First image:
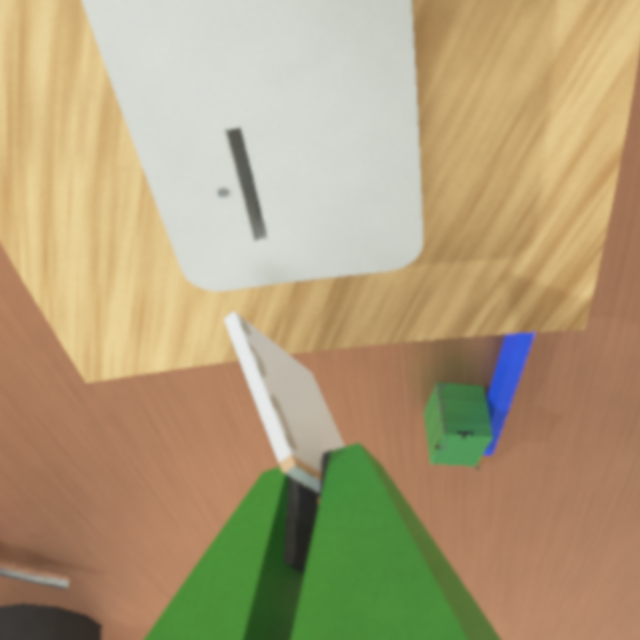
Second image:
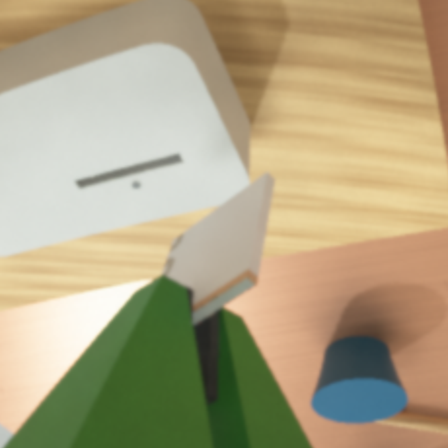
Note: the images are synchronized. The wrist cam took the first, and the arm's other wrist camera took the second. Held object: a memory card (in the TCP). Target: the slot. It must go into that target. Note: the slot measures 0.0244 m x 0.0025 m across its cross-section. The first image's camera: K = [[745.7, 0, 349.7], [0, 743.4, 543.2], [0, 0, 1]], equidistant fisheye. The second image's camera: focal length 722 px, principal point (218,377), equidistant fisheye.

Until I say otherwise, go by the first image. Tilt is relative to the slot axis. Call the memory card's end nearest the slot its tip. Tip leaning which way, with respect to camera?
Away from the camera.
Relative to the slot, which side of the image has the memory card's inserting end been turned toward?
Left
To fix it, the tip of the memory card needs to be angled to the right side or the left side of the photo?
It needs to be angled to the right side.
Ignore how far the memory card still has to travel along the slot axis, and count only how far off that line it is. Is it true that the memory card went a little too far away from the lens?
Yes
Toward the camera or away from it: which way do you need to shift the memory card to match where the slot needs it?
Toward
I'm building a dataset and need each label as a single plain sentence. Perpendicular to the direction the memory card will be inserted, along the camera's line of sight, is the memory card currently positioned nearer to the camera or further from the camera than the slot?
It is positioned further from the camera.
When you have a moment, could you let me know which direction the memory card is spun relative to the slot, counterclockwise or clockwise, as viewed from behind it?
Counterclockwise
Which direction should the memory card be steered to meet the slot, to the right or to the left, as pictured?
It should be steered to the left.
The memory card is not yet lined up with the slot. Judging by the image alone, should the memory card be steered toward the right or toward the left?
Toward the left
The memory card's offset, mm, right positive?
4.7 mm
